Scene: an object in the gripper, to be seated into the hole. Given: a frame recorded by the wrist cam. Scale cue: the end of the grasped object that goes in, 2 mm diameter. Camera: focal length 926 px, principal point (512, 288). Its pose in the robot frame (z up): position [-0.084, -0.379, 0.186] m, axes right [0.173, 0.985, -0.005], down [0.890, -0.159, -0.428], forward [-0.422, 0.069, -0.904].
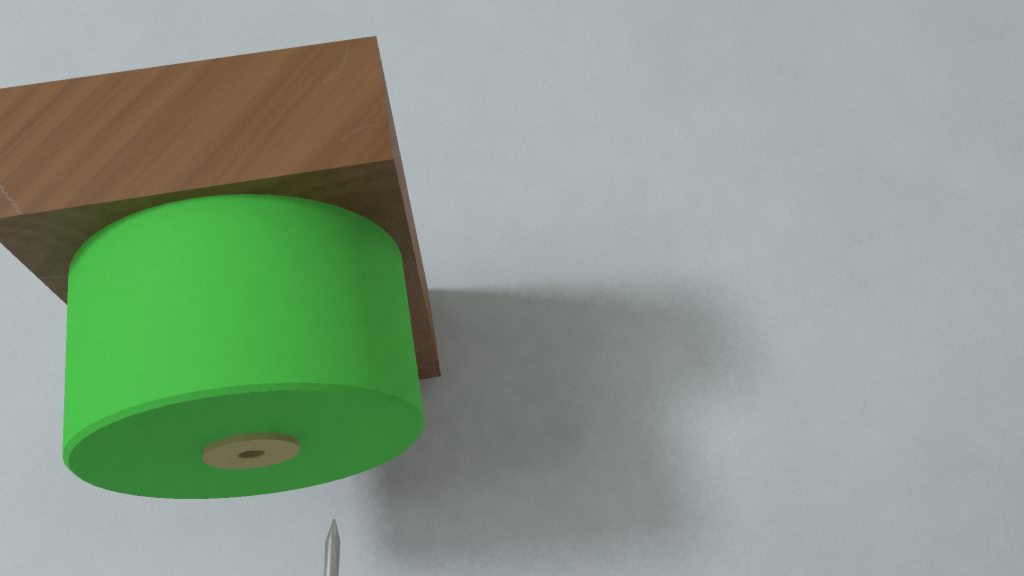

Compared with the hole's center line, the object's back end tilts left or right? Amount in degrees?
Left, 8 deg
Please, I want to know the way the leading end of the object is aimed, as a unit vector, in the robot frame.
[-0.99, 0.15, 0.00]
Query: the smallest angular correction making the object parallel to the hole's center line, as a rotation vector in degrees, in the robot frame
[0, 0, 9]
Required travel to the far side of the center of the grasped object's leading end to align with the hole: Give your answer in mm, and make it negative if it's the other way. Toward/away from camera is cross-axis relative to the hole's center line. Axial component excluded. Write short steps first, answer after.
Leading end at (334, 519), hole at (251, 454)
Gap along the axis ≈ 11.0 mm
Pushed straight in, it lands at (327, 441)
Its miss has a component of 5.4 px to the near side
Scale that way ≈ 2.14 px/mm
Offset = 5.4 / 2.14 = 2.5 mm
=> 2.5
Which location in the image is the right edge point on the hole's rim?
(265, 453)
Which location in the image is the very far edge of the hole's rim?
(252, 458)
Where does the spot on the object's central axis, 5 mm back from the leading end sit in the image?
(332, 557)
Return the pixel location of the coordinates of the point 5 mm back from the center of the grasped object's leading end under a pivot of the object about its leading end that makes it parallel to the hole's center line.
(337, 556)
